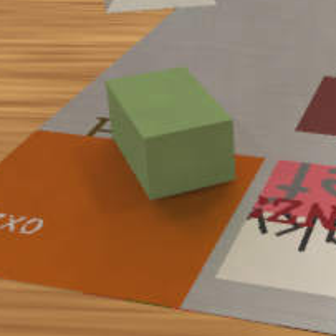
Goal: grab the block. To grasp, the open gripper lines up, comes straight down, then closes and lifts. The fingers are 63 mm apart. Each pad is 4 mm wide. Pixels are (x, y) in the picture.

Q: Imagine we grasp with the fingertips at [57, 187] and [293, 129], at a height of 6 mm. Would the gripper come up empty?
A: No.
